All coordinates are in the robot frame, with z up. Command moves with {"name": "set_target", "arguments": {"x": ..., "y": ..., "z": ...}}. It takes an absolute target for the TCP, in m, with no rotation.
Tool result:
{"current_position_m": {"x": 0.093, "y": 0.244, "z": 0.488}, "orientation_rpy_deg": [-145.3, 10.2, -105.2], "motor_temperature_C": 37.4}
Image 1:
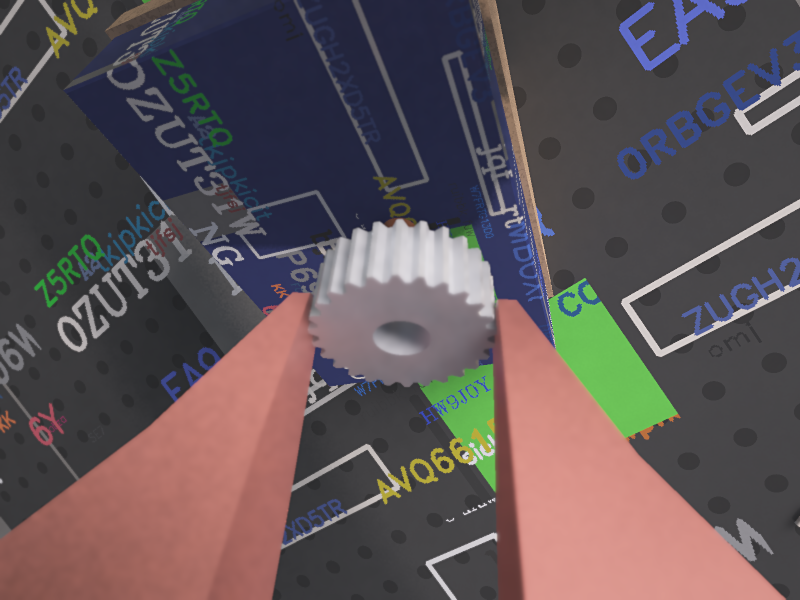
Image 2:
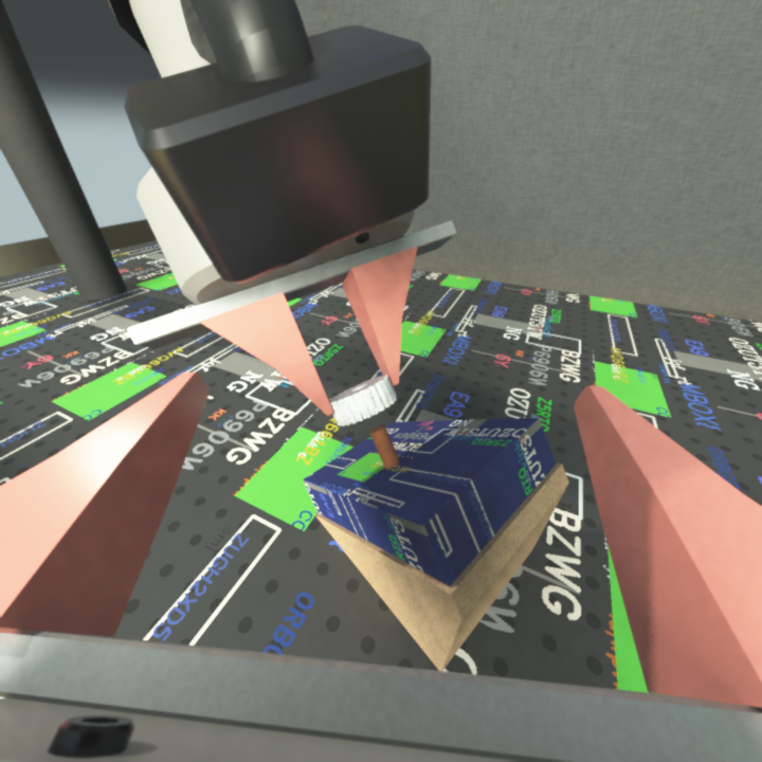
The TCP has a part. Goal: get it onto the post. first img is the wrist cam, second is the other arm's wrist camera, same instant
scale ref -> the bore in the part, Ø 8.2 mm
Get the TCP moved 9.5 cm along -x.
{"name": "set_target", "arguments": {"x": -0.002, "y": 0.244, "z": 0.488}}

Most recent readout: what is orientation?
[-145.3, 10.2, -105.2]
